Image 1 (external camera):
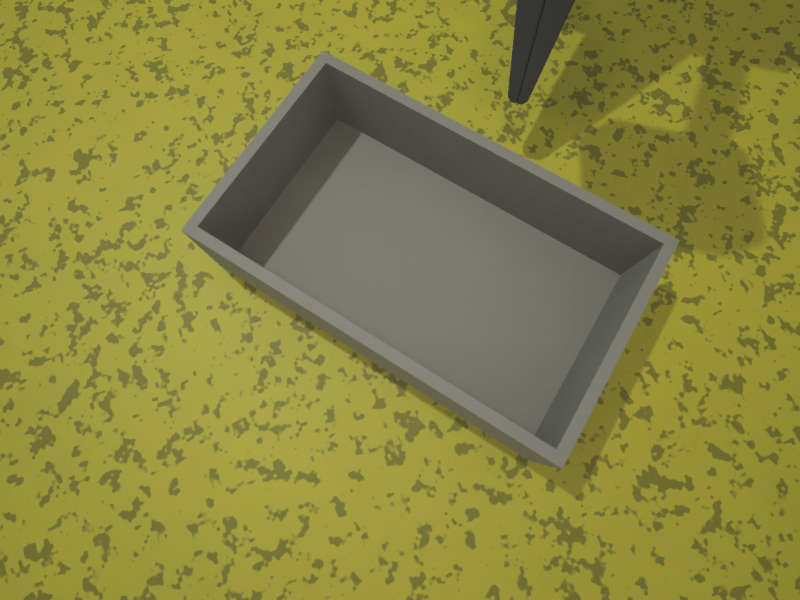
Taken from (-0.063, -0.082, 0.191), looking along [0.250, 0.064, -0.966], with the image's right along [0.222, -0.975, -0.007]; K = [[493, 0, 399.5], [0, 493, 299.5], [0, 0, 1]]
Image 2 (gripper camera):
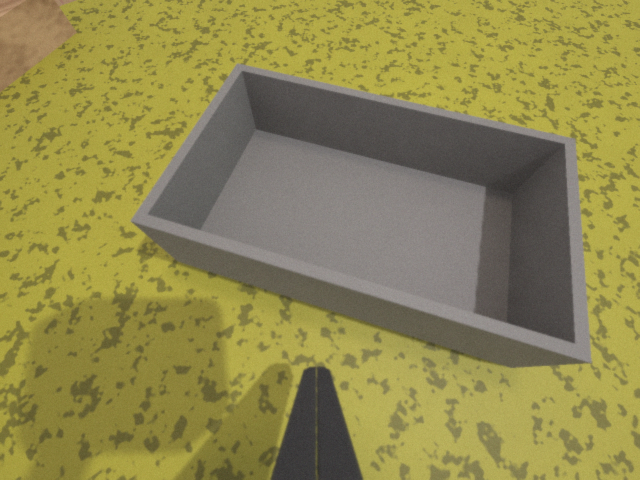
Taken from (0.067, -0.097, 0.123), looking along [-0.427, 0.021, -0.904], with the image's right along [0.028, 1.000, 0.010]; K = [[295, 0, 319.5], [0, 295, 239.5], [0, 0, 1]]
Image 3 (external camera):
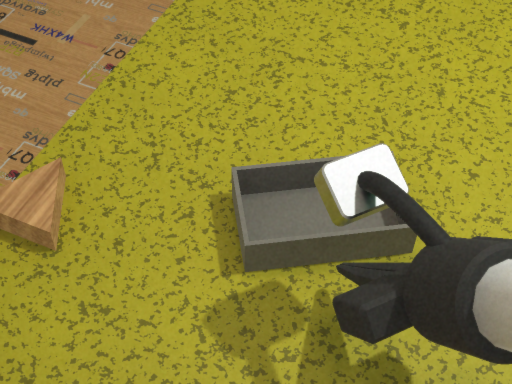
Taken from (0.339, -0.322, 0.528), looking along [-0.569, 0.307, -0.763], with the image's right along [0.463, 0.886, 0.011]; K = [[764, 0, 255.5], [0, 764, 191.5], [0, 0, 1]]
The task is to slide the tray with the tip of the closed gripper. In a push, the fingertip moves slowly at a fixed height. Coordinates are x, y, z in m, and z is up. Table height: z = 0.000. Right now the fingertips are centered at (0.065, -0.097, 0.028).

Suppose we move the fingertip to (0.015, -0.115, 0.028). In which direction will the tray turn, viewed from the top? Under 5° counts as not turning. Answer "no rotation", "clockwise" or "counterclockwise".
clockwise
